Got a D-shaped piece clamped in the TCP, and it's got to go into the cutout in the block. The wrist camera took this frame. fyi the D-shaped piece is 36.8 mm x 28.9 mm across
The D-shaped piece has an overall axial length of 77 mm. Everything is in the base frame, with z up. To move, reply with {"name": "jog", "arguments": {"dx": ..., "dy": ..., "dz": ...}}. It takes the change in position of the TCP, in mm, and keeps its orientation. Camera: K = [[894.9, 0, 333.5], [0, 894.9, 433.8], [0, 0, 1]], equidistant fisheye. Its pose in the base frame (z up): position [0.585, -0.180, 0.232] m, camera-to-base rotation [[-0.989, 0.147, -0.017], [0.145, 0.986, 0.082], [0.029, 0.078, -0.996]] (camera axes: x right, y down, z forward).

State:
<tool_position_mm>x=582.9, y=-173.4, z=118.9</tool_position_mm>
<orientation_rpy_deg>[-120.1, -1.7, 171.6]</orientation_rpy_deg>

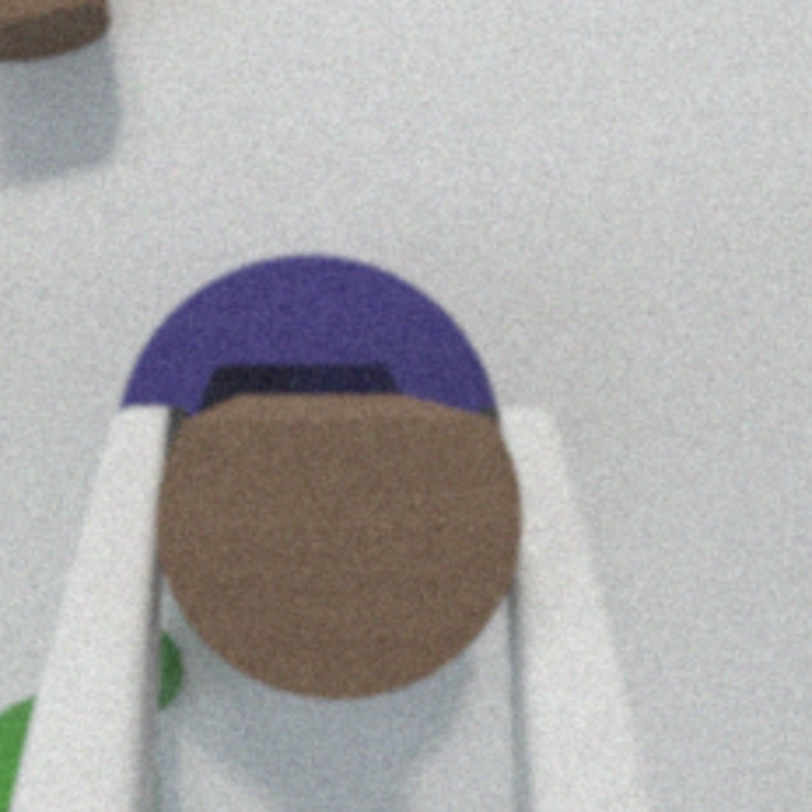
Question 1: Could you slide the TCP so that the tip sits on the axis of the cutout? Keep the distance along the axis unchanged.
{"name": "jog", "arguments": {"dx": 3.6, "dy": -3.8, "dz": 0.0}}
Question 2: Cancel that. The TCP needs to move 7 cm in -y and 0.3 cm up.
{"name": "jog", "arguments": {"dx": 0.0, "dy": -70.0, "dz": 3.0}}
